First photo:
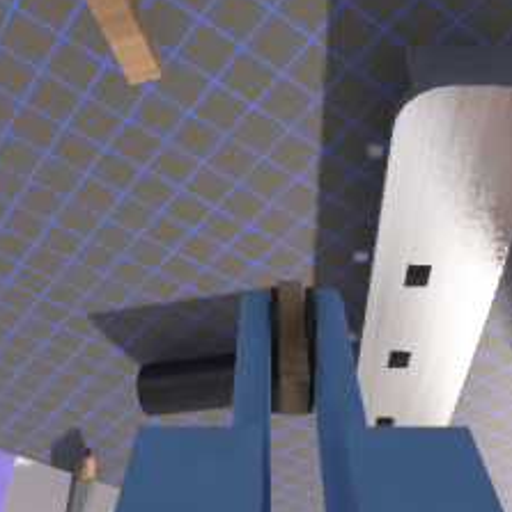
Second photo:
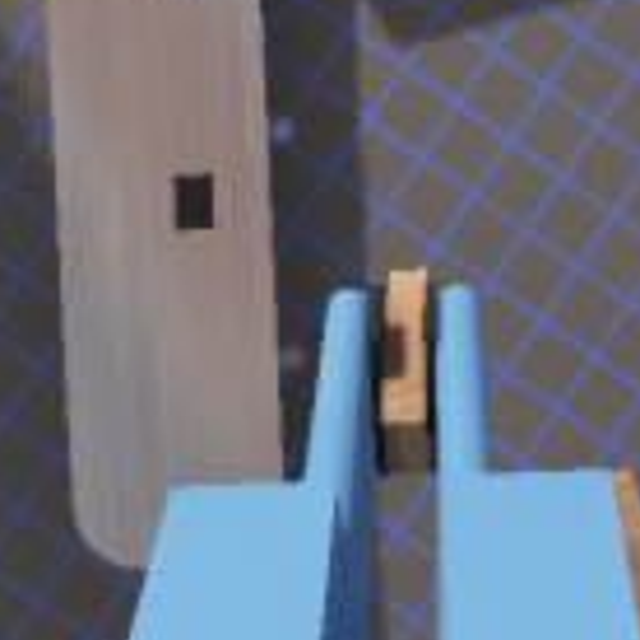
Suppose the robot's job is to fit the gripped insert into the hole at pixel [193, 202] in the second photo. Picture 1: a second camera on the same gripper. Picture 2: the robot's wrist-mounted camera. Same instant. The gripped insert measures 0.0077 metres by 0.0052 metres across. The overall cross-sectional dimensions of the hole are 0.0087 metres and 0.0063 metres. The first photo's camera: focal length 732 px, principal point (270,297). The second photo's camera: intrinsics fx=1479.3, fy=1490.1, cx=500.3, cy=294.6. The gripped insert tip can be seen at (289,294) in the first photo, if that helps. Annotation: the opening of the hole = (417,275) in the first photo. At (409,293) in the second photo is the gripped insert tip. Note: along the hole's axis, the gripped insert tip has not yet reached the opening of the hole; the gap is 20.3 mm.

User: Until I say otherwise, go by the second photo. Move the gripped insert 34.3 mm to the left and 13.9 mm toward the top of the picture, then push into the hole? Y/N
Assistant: No. Tilt the gripped insert's back end 24.3° toward the top of the picture, pivoting on its tip. Then make that move, and guide it straight in.
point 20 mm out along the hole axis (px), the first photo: (426,336)
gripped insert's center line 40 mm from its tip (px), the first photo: (293,389)
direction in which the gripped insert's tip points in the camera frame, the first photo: [0.00, -0.43, 0.90]
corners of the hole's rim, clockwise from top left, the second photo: (172,175), (212,173), (214,229), (175,230)
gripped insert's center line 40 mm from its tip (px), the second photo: (404,437)
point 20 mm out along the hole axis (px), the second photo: (172,197)
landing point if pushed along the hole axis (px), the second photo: (410,290)
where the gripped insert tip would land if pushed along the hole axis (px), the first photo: (289,232)
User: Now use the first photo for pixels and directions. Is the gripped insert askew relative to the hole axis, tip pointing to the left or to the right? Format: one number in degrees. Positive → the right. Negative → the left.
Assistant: -4.5
